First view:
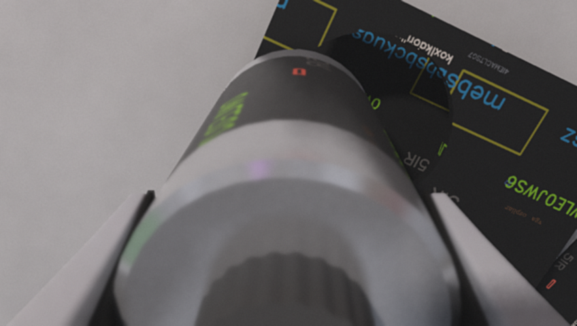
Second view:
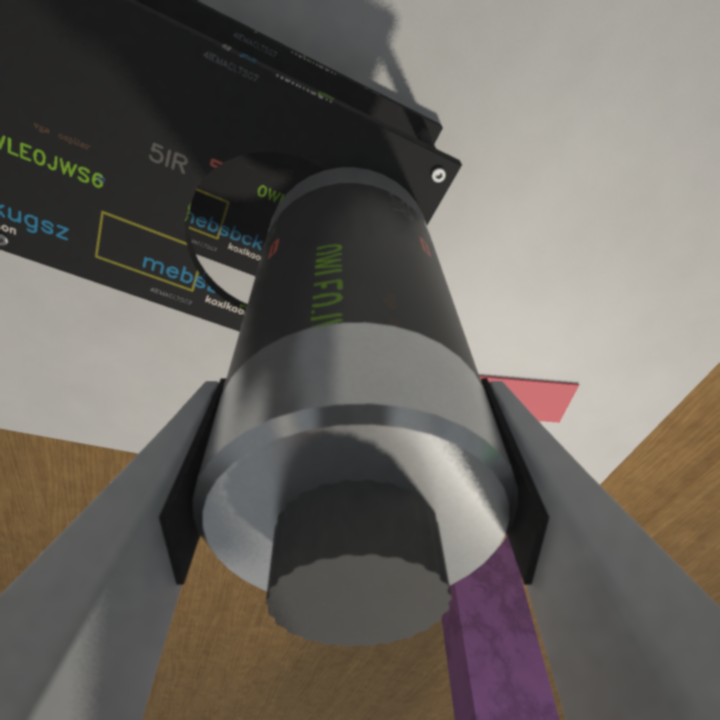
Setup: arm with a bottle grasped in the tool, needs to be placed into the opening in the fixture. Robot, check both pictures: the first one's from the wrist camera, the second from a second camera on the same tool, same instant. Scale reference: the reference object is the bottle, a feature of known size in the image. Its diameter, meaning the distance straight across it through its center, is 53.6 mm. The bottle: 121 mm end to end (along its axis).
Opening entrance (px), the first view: (364, 122)
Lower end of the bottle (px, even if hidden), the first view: (294, 126)
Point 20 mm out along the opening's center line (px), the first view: (373, 138)
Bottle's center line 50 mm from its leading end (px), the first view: (291, 181)
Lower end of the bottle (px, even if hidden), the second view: (348, 246)
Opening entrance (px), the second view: (276, 244)
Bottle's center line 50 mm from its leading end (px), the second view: (350, 329)
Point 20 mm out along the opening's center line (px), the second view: (269, 274)
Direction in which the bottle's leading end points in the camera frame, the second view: [-0.02, -0.60, 0.80]
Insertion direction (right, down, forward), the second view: [0.00, -0.62, 0.78]
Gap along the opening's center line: 2.6 mm
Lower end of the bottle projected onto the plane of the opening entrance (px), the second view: (348, 242)
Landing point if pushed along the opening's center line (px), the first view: (294, 124)
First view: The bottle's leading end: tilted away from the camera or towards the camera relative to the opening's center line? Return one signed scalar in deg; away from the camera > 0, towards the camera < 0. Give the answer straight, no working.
-1
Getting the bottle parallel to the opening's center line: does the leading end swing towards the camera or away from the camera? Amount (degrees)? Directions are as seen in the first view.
Away, 1°
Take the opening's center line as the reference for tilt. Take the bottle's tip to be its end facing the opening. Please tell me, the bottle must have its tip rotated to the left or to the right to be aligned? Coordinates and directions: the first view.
To the left.
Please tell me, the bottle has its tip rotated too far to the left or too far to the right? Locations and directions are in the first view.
Too far to the right.
